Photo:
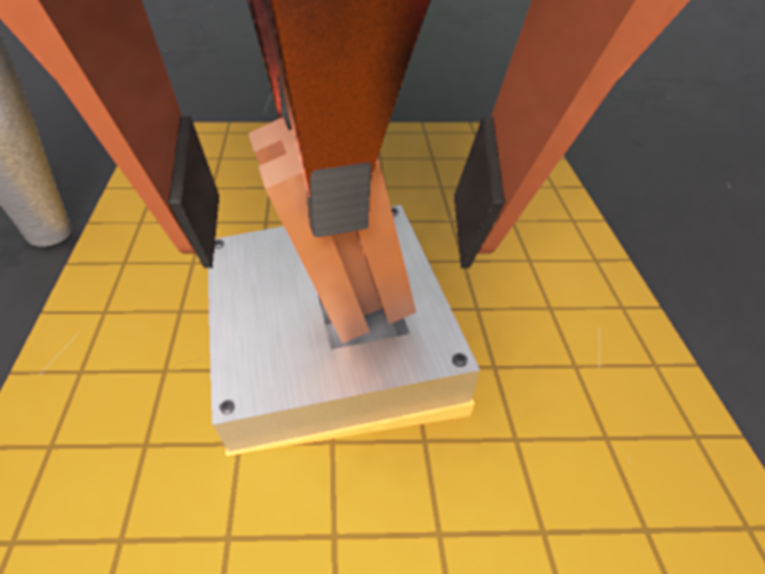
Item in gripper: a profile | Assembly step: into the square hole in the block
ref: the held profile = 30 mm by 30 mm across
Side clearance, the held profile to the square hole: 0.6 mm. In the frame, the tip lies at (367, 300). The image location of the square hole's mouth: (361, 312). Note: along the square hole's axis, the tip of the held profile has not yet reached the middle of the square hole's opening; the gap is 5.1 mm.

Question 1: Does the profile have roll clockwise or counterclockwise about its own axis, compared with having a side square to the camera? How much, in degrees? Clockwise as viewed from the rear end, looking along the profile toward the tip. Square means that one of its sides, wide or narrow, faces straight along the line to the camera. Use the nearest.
counterclockwise, 2 deg

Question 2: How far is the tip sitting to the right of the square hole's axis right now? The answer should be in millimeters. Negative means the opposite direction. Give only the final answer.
3

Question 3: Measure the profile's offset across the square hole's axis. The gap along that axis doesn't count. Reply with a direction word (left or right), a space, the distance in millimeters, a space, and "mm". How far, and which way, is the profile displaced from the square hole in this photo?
right 3 mm

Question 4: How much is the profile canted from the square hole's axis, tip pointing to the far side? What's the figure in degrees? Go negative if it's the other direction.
4

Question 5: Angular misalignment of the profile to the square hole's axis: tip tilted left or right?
right

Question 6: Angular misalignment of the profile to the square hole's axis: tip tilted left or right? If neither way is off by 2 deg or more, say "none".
right

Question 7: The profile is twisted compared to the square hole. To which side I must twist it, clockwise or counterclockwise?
Clockwise

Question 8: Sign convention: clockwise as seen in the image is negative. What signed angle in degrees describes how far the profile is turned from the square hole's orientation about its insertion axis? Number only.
4

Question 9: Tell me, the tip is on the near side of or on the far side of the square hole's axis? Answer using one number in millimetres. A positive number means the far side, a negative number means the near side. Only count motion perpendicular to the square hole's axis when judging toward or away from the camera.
2

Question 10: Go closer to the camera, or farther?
Closer.
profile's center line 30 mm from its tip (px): (347, 245)
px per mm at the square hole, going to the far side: 1.8
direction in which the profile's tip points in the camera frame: [0.29, 0.53, 0.80]
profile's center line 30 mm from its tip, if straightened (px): (365, 238)
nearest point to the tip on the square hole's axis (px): (361, 304)
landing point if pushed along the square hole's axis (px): (367, 309)
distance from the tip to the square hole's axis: 3 mm
